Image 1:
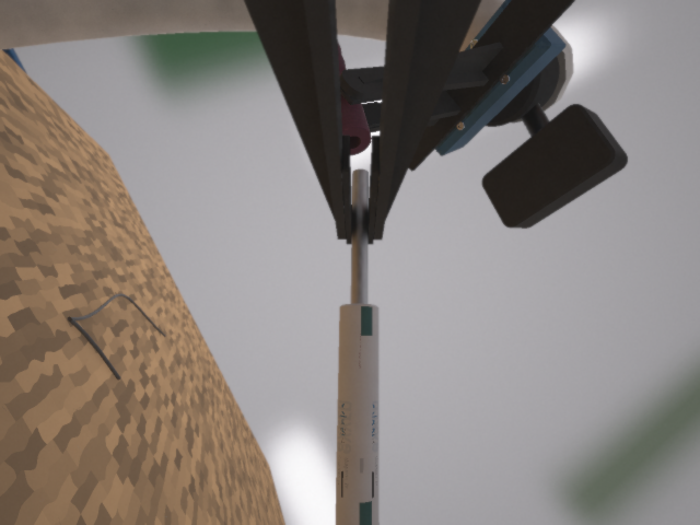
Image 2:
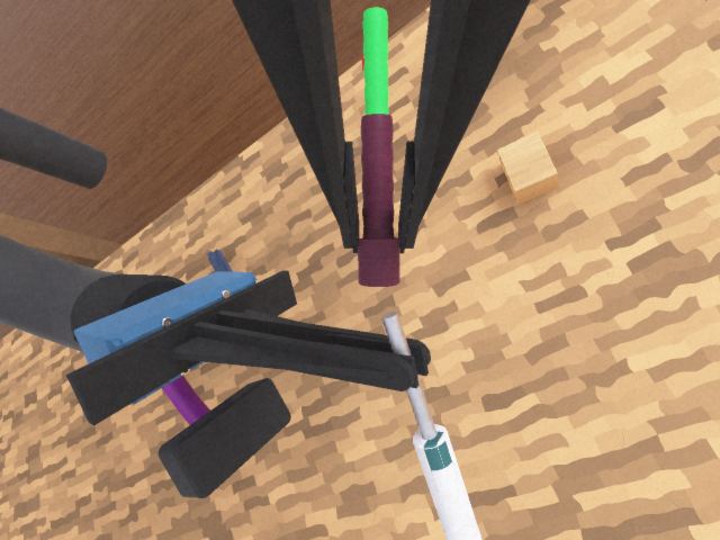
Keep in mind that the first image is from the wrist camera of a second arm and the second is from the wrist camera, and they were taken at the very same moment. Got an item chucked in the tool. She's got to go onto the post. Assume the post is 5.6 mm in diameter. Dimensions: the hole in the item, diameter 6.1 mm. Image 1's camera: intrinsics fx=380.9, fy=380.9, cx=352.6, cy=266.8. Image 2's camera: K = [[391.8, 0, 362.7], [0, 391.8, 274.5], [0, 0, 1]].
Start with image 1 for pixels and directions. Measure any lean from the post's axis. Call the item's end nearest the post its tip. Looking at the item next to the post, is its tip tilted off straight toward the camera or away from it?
Its tip is tilted off toward the camera.

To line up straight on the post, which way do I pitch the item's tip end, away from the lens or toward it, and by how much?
Away from the lens, 13°

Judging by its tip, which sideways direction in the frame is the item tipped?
Right

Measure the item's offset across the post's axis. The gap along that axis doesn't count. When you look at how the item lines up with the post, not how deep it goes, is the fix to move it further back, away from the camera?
Yes

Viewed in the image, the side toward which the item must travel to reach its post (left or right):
Right

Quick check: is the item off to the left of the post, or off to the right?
It's off to the left.
